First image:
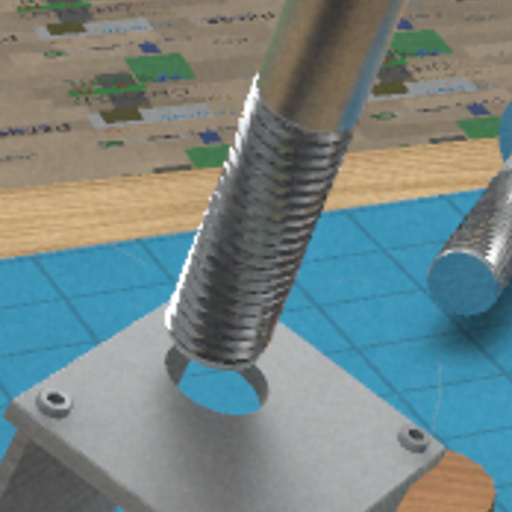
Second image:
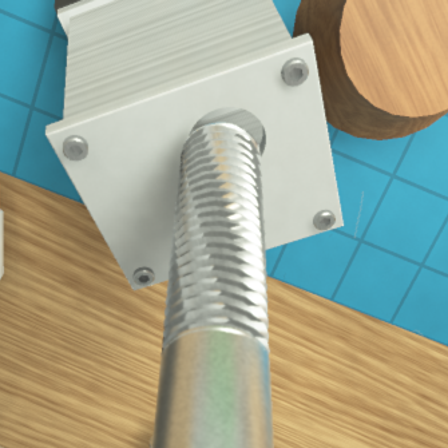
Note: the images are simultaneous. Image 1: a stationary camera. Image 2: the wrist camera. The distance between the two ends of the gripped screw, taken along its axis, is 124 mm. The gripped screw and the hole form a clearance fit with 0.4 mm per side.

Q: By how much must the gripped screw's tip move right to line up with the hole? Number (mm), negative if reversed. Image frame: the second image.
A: 2.3
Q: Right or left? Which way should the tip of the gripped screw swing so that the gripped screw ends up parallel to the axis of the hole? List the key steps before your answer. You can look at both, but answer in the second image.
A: Tip at [220, 156]
50 mm back along its center line: [216, 305]
If it were straight, that would be at [257, 299]
The difference has a component of 40.6 px left
At about 5.2 px/mm, that's 40.6 / 5.2 = 7.8 mm
Its back end leans asin(7.8 / 50) = 9° that way, so its tip points right
Final answer: left
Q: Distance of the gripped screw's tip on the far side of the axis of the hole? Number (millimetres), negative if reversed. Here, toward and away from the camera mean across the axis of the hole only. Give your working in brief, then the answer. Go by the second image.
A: The second image: tip at [220, 156], hole at [226, 144]
The first image: tip at [215, 334], hole at [217, 376]
Let g be the gap along the axis, d the offset away from the second image's camera, and s the offset to the right in the second image
s ≈ -2.3 mm
In the second image it looks 2.3 mm out along the axis: 0.54 g + 0.84 d + 0.01 s = 2.3
In the first image it looks 7.0 mm out along the axis: 0.8 g - 0.21 d + 0.56 s = 7.0
Solving: g = 9.5 mm, d = -3.3 mm
Final answer: -3.3
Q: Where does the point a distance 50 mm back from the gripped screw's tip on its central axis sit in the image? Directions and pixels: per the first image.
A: [288, 148]
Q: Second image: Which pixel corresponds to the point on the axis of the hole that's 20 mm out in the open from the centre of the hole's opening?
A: [239, 189]
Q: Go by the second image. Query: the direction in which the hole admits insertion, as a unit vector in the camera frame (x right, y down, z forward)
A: [-0.13, -0.73, 0.67]
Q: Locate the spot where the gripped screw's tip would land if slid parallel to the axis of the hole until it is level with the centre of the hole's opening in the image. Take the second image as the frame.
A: [215, 136]
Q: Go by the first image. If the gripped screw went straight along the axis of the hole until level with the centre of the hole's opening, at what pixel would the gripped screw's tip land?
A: [197, 370]
